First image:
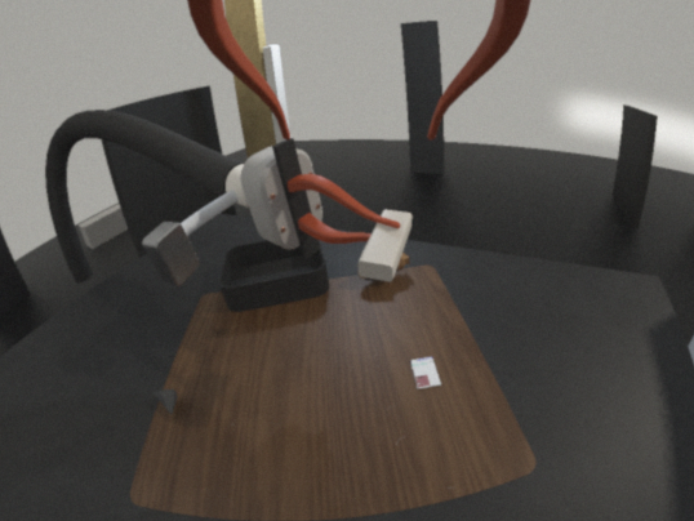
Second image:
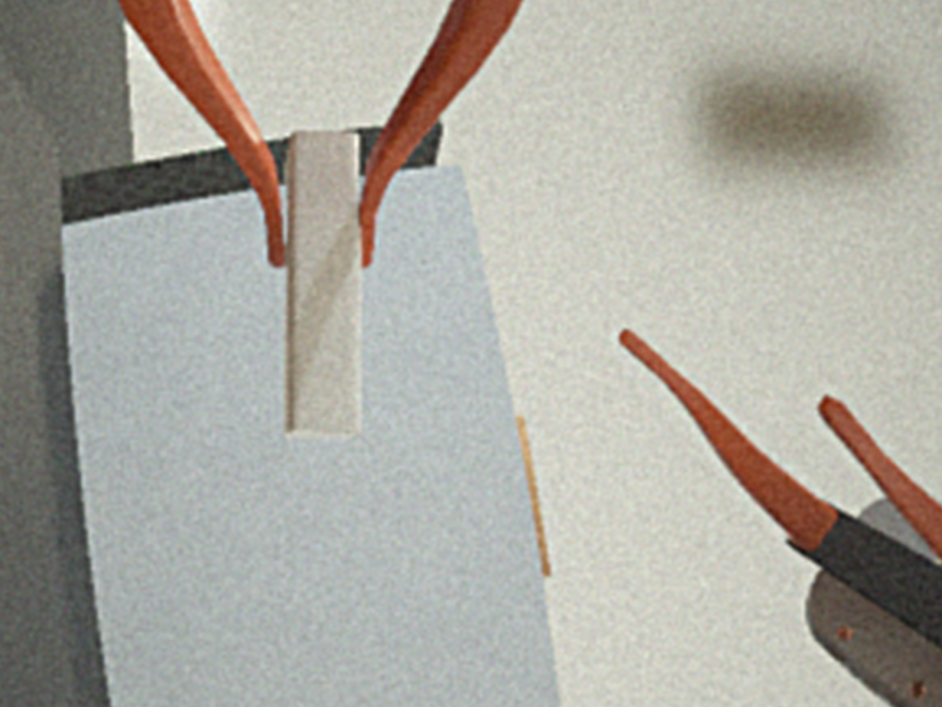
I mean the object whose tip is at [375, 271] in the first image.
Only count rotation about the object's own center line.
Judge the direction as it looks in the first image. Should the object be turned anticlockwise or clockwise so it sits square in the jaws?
anticlockwise

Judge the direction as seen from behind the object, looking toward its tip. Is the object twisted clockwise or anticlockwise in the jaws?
anticlockwise
